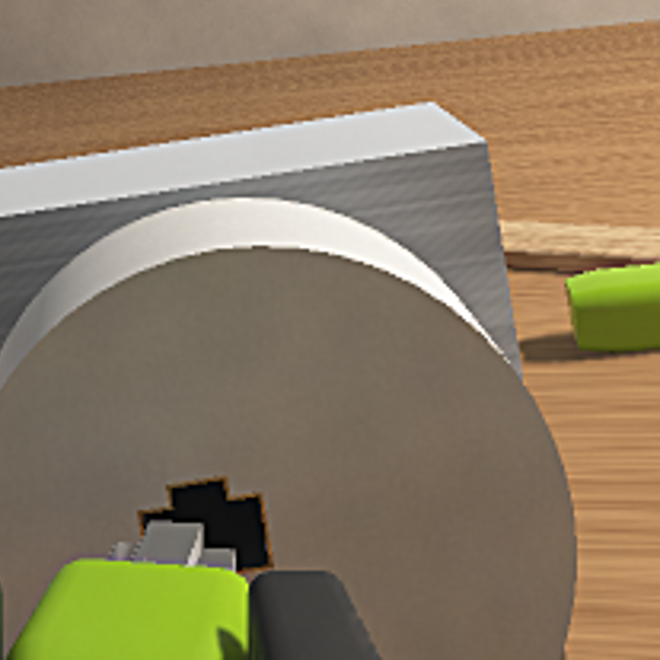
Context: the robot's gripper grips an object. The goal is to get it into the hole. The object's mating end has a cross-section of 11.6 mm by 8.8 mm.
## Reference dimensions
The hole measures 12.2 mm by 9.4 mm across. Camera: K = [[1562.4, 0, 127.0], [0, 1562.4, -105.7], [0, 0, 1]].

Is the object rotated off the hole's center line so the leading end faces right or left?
Right
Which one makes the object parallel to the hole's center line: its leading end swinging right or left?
Left
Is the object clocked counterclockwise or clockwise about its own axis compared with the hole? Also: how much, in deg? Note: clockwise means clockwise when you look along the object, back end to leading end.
8.8° clockwise
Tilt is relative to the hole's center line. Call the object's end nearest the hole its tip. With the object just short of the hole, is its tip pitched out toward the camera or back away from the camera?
Back away from the camera
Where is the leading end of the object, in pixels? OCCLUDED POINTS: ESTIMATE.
[176, 580]
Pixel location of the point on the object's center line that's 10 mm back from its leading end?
[161, 619]
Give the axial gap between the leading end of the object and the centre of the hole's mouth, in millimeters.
9.0
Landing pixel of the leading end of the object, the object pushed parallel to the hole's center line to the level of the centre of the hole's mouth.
[173, 540]
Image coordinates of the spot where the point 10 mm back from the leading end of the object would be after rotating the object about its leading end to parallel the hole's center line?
[179, 631]
